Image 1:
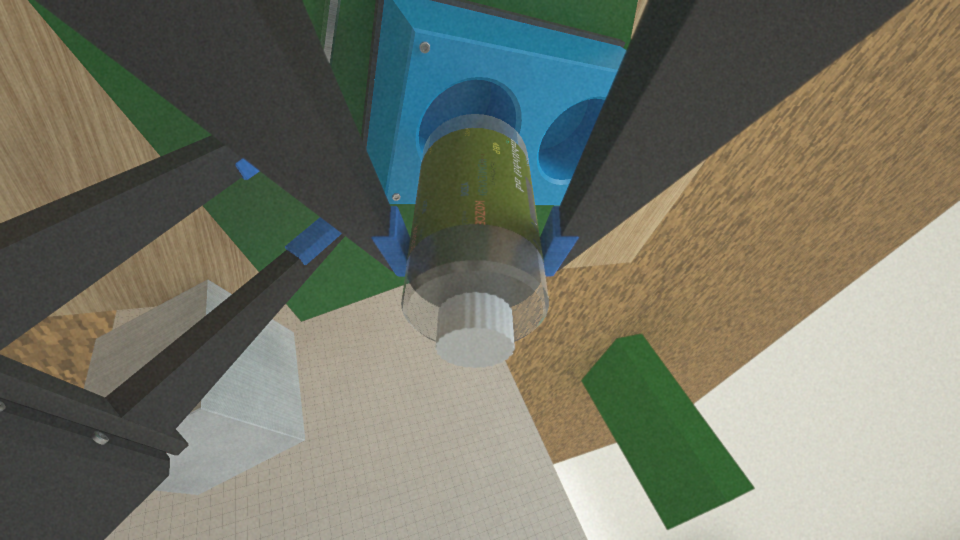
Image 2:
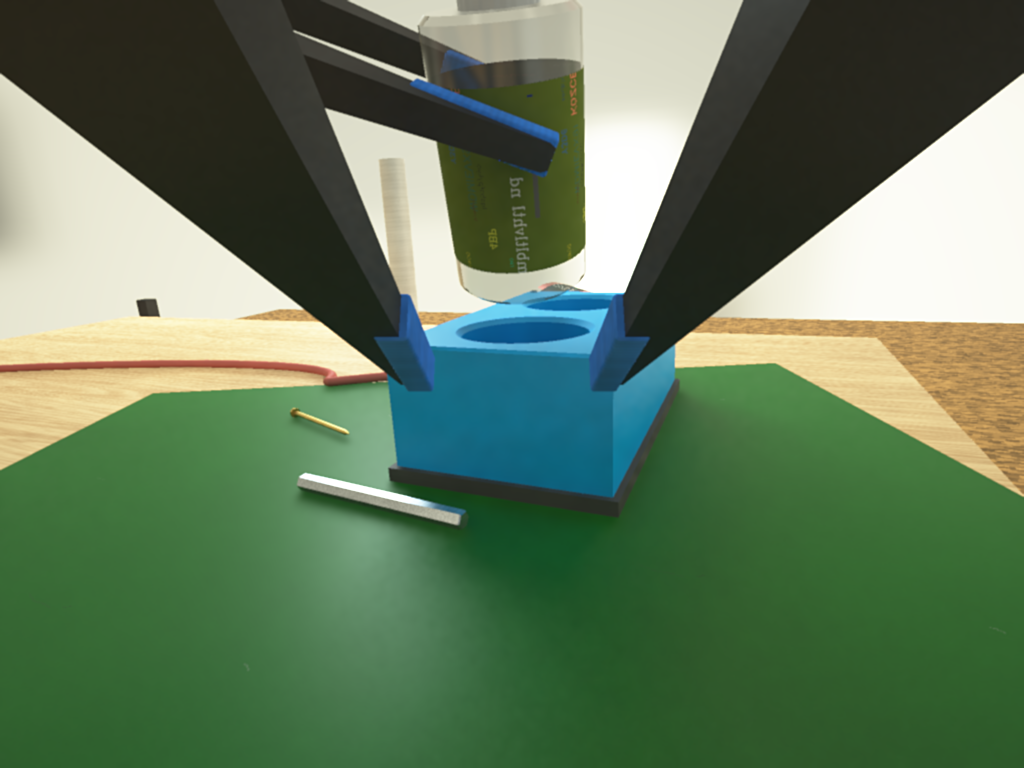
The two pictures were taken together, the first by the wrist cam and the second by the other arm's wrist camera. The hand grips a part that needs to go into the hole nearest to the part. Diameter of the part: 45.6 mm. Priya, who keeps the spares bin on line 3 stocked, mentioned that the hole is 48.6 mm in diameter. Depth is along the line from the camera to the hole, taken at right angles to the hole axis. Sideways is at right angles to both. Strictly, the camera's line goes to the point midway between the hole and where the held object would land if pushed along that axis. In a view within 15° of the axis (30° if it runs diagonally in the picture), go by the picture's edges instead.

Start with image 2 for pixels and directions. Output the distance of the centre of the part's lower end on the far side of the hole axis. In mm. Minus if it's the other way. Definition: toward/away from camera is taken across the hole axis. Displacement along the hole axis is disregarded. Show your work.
Image 2: leading end at (522, 275), hole at (525, 328)
Image 1: leading end at (475, 160), hole at (470, 133)
Let g be the gap along the axis, d the offset away from image 2's camera, and s the offset to the right in image 2
s ≈ -0.1 mm
In image 2 it looks 18.8 mm out along the axis: 0.98 g + 0.19 d = 18.8
In image 1 it looks -4.7 mm across the axis (right is positive): 0.91 d - 0.41 s = -4.7
Solving: g = 20.2 mm, d = -5.2 mm
Final answer: -5.2
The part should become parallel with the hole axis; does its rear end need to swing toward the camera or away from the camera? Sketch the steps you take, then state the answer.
If it were straight, the part would be seen about 84° from end-on
It's seen about 64° from end-on
Its rear end leans 84 - 64 = 20° toward the camera, so its leading end points away from the camera
Final answer: away
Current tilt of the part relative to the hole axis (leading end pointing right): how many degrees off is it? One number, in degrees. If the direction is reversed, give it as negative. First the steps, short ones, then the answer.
Leading end at (522, 275)
50 mm back along its center line: (509, 127)
If it were straight, that would be at (516, 124)
The difference has a component of 6.7 px left
At about 3.13 px/mm, that's 6.7 / 3.13 = 2.1 mm
Its rear end leans asin(2.1 / 50) = 2° that way, so its leading end points right
Final answer: 2
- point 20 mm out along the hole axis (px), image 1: (486, 157)
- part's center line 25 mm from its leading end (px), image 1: (475, 197)
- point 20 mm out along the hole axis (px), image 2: (523, 274)
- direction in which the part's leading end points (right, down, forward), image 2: [0.09, 0.80, 0.60]
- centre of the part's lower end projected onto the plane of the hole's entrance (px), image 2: (525, 331)
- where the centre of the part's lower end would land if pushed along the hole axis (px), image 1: (459, 136)
